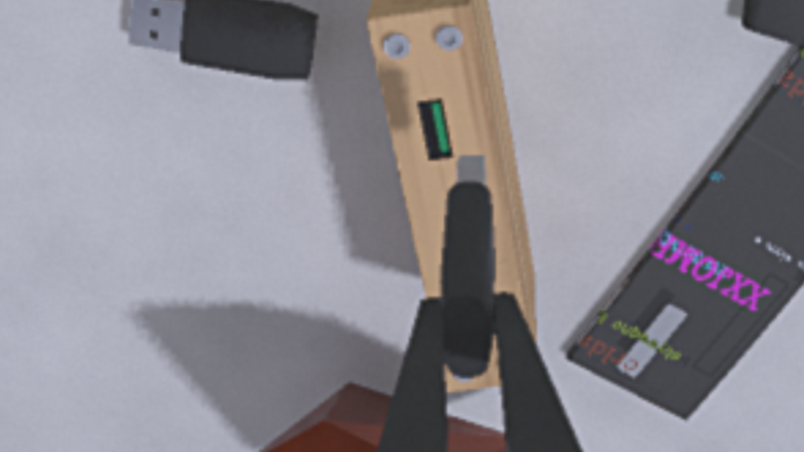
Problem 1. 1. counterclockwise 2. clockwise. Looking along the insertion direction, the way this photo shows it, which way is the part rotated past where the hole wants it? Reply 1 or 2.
2
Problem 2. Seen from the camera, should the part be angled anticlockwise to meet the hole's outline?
Yes
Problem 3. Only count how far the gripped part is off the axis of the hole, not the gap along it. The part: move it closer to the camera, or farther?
Farther
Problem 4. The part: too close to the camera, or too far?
Too close
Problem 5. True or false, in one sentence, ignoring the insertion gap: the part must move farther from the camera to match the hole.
True, it must move farther from the camera.
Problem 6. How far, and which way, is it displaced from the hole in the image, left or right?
7.7 mm right
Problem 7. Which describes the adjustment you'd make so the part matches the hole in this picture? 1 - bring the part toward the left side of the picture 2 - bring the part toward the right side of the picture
1
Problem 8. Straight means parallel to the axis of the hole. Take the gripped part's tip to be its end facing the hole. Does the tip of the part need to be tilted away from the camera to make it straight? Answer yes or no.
yes
